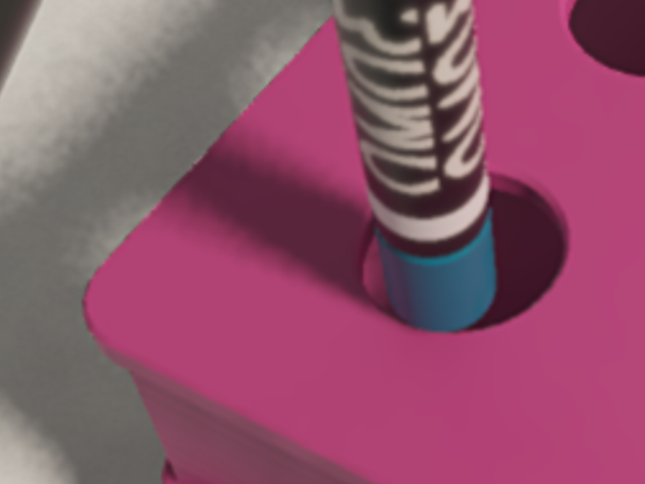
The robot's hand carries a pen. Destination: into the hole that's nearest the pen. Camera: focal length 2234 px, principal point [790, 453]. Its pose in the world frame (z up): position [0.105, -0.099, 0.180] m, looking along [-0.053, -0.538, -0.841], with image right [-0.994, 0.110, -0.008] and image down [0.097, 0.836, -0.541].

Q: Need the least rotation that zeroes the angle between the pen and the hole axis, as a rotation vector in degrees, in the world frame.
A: [13, 4, 0]

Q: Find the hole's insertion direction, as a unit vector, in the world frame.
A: [0.00, 0.00, -1.00]

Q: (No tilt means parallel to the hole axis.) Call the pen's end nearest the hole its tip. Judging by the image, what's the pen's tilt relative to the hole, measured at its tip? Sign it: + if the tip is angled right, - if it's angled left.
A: -2.3°

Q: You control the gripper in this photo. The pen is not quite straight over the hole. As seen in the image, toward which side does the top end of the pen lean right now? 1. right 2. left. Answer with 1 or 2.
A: 1

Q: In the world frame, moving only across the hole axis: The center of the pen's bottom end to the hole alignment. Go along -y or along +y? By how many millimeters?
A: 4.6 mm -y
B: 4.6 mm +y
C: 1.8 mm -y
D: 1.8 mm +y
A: A

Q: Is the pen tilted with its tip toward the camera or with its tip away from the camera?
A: It's tilted 13.2° with its tip away from the camera.

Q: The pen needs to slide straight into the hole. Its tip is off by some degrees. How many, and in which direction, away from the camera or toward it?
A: 13.2 degrees, away from the camera.

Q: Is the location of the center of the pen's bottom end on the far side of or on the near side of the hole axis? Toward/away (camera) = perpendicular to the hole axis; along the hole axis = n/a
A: near side

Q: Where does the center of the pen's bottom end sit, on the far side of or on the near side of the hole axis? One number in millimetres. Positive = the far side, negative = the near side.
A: -4.4

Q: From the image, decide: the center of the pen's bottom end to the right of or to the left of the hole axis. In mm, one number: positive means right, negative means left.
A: -2.1

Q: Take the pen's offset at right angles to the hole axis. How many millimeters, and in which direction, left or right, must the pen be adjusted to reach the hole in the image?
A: 2.1 mm, right

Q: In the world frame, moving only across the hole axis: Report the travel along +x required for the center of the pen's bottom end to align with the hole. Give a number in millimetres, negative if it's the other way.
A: -1.4
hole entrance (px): [460, 245]
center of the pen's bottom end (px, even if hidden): [441, 288]
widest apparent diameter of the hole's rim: 207 px
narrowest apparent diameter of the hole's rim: 160 px
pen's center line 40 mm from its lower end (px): [402, 2]
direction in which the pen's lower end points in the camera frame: [-0.09, 0.35, 0.93]

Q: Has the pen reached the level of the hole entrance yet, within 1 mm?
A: yes
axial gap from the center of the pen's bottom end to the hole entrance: 0.9 mm
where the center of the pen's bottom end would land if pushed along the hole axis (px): [443, 295]
